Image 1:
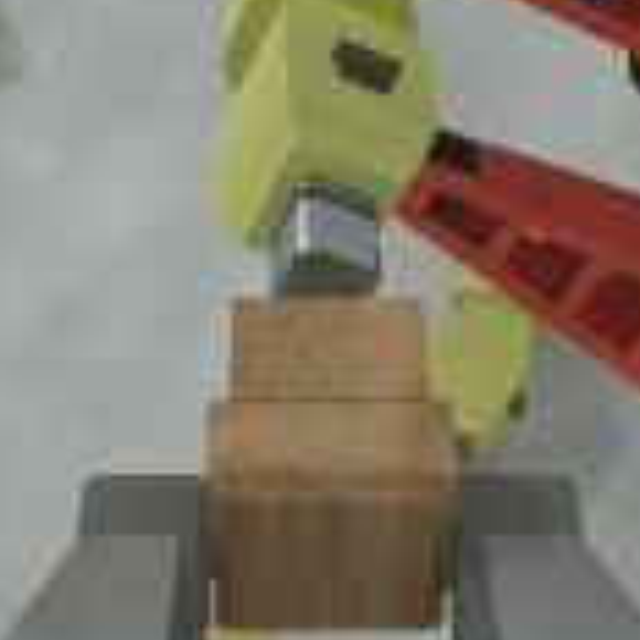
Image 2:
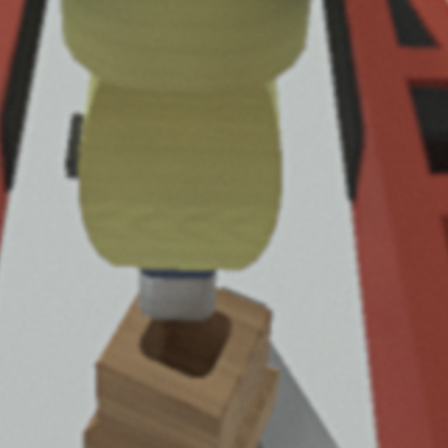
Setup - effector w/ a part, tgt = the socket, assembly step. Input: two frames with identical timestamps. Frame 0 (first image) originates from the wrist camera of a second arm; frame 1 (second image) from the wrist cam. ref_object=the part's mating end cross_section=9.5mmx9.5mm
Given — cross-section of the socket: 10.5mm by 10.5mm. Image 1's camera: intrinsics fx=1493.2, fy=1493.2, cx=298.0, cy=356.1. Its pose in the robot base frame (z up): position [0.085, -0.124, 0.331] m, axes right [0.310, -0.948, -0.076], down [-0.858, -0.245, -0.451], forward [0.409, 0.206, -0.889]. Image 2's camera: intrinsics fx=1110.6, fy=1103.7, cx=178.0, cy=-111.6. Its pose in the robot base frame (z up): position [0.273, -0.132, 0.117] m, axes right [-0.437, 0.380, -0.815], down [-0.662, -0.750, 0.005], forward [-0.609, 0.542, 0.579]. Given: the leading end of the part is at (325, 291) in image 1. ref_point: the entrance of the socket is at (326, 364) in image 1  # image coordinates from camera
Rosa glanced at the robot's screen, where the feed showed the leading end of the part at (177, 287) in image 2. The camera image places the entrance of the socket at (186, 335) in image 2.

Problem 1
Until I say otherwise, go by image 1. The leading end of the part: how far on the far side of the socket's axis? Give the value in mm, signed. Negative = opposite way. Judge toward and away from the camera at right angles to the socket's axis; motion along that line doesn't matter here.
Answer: -1

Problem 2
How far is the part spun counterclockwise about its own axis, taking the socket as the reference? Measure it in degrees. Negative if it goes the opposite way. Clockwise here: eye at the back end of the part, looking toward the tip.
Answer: 24
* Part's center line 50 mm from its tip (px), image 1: (319, 35)
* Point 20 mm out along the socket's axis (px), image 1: (323, 237)
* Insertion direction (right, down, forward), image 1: [0.00, 0.68, -0.73]
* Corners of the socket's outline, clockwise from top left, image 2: (167, 289), (238, 319), (205, 385), (132, 351)
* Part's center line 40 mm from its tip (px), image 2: (183, 57)
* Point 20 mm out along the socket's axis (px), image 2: (189, 237)
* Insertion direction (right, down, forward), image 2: [-0.02, 0.82, 0.57]
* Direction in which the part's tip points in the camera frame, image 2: [-0.02, 0.82, 0.57]
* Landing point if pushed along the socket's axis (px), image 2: (176, 330)
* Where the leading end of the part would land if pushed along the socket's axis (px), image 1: (326, 353)
